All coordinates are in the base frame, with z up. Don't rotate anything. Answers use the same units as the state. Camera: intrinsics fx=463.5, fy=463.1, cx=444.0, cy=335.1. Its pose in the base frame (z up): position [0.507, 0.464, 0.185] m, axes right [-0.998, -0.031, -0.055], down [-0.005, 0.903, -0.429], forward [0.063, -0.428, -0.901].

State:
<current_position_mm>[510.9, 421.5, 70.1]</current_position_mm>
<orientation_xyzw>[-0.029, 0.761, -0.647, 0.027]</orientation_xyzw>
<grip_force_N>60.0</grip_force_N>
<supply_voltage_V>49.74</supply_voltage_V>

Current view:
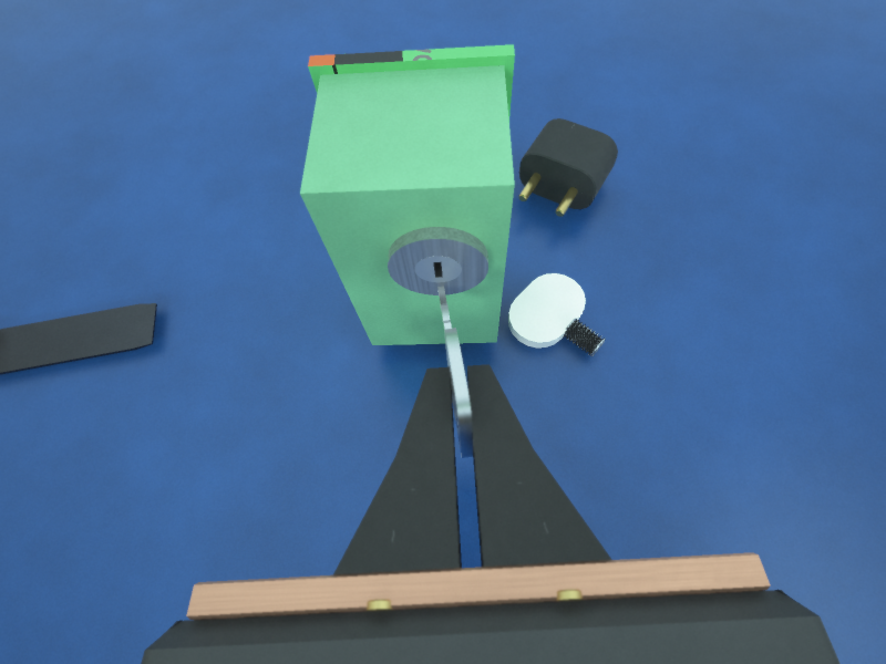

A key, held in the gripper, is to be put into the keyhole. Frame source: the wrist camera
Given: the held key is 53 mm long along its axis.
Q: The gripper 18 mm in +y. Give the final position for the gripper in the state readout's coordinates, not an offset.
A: [510.9, 439.5, 70.1]

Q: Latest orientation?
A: [-0.029, 0.761, -0.647, 0.027]

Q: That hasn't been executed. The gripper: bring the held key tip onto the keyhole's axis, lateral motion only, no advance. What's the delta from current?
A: [0.2, 0.0, 10.0]
